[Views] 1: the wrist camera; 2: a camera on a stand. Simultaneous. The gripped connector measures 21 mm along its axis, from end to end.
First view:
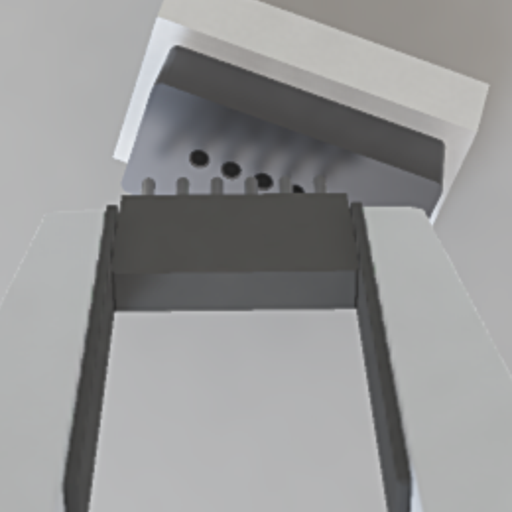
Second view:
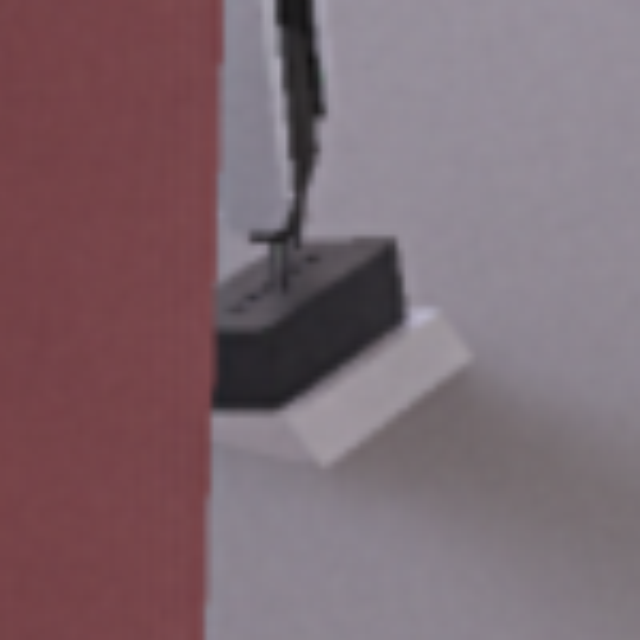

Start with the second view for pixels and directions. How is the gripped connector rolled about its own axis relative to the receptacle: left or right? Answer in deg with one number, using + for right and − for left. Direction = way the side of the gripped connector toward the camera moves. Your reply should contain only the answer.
18

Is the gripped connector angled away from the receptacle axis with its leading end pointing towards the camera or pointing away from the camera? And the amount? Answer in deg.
10° away

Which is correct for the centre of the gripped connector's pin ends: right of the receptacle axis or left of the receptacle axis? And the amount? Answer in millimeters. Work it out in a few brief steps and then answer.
Leading end at (292, 254), receptacle at (276, 282)
Gap along the axis ≈ 1.7 mm
Pushed straight in, it lands at (294, 269)
Its miss has a component of 20.2 px right
Scale that way ≈ 9.43 px/mm
Offset = 20.2 / 9.43 = 2.1 mm
Answer: 2.1 mm right

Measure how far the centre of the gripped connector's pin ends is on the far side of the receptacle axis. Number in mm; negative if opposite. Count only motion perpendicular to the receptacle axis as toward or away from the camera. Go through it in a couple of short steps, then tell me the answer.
The second view: leading end at (292, 254), receptacle at (276, 282)
The first view: leading end at (234, 182), receptacle at (278, 187)
Let g be the gap along the axis, d the offset away from the second view's camera, and s the offset to the right in the second view
s ≈ 2.1 mm
In the second view it looks 2.7 mm out along the axis: 0.97 g + 0.26 d = 2.7
In the first view it looks -4.6 mm across the axis (right is positive): -0.91 d - 0.41 s = -4.6
Solving: g = 1.7 mm, d = 4.1 mm
Answer: 4.1

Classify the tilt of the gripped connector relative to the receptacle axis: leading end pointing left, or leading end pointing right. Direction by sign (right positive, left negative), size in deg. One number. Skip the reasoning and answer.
-2
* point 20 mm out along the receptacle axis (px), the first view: (249, 298)
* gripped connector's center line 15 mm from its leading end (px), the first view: (234, 255)
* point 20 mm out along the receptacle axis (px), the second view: (247, 99)
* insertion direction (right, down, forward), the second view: [0.17, 0.92, 0.35]
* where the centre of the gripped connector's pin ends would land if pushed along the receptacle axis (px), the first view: (236, 174)

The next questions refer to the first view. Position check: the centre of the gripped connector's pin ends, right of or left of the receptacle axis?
left

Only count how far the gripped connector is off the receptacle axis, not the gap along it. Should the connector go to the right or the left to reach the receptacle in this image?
The right

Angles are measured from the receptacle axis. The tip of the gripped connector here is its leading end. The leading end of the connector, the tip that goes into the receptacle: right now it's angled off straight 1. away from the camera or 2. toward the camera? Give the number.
1

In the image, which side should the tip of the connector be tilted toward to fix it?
Right

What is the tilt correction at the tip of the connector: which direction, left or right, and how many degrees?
Right, 8°
